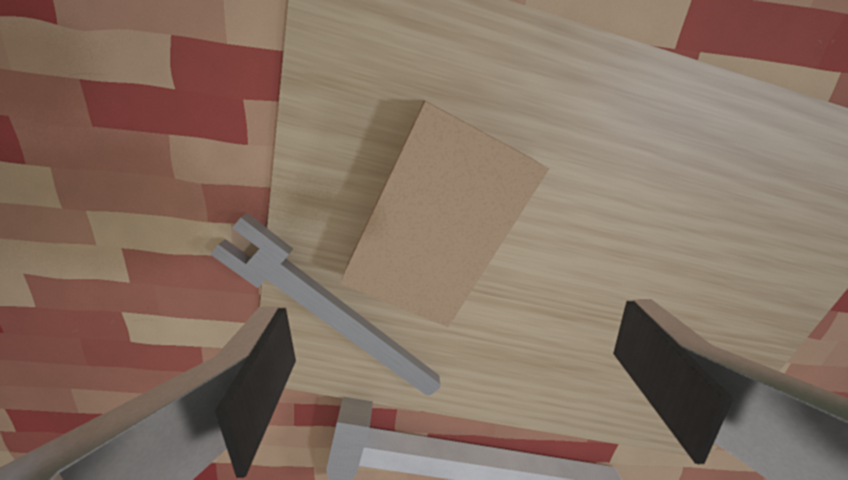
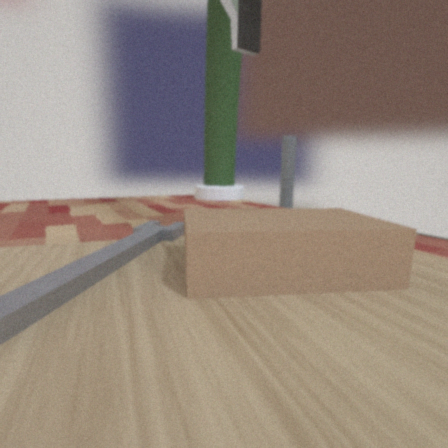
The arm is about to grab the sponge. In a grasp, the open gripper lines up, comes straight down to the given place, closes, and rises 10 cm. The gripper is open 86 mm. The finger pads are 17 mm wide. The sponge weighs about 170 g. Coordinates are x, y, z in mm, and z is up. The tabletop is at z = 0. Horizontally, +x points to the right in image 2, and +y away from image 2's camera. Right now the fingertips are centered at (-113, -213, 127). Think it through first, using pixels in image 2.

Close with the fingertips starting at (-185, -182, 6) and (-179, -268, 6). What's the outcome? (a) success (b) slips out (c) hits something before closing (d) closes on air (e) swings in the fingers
Open fingertips: (176, 240) and (157, 292)
Their height above the table: 6 mm
Way in: clear.
The fingers overlap it by 24 mm from their tips.
They meet a corner or a slope.
That's too steep for friction to hold.
Answer: b
